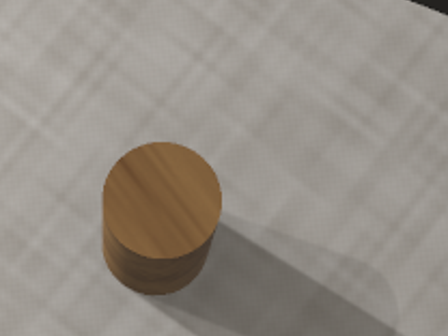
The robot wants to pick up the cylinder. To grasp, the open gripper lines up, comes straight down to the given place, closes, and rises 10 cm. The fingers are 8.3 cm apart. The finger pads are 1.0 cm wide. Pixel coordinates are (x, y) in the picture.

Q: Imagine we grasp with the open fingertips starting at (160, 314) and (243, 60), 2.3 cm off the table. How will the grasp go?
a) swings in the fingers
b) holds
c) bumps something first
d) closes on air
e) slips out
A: b
